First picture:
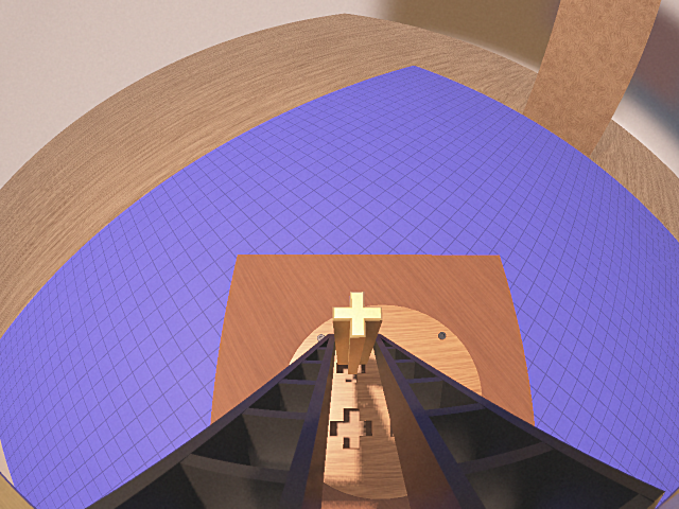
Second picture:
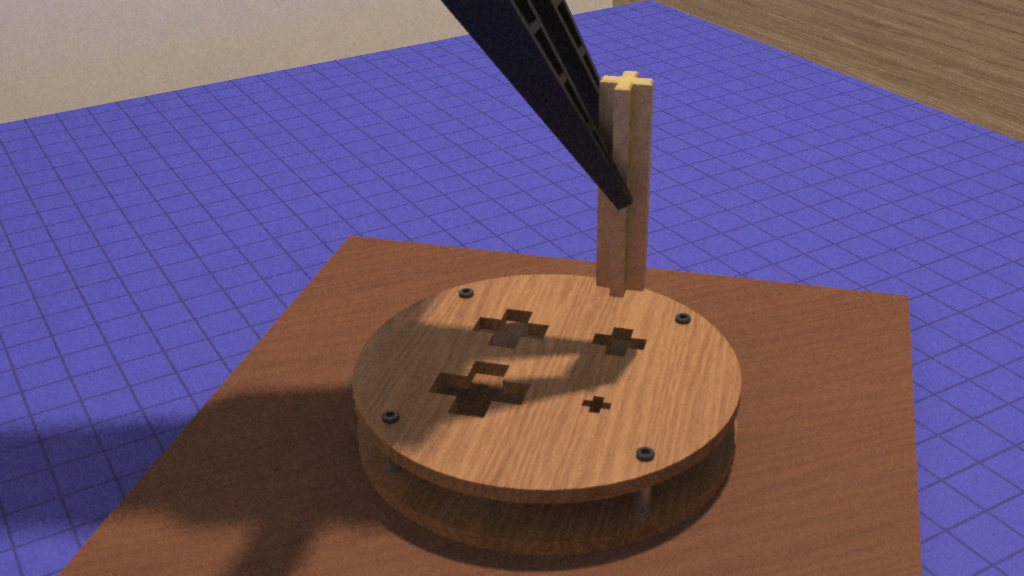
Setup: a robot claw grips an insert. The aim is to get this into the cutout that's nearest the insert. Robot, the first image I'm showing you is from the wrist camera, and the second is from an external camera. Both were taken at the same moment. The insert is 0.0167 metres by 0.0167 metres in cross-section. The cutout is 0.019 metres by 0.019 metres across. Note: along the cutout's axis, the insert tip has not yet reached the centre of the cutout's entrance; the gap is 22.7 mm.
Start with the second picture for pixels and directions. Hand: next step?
It's lined up and straight, so guide it straight in.
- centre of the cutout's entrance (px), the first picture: (351, 367)
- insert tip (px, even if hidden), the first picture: (352, 360)
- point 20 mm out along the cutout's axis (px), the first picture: (351, 361)
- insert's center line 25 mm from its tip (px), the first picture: (353, 350)
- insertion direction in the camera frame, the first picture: [0.00, 0.54, 0.84]
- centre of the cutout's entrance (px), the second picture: (619, 341)
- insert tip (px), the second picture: (620, 286)
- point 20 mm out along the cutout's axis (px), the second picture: (620, 292)
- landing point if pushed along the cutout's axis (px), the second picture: (619, 342)
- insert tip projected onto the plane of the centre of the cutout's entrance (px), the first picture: (351, 367)
